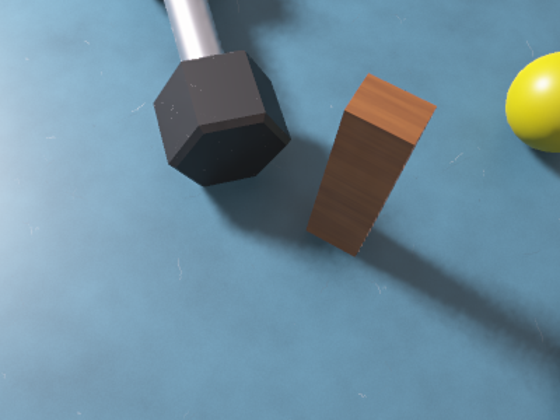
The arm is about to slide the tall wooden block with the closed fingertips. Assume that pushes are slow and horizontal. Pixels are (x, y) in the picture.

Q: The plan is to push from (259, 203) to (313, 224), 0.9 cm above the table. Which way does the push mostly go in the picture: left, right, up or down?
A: right

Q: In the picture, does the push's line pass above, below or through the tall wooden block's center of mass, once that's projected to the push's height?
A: Below it

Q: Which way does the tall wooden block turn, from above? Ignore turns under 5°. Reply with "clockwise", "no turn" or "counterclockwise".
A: counterclockwise
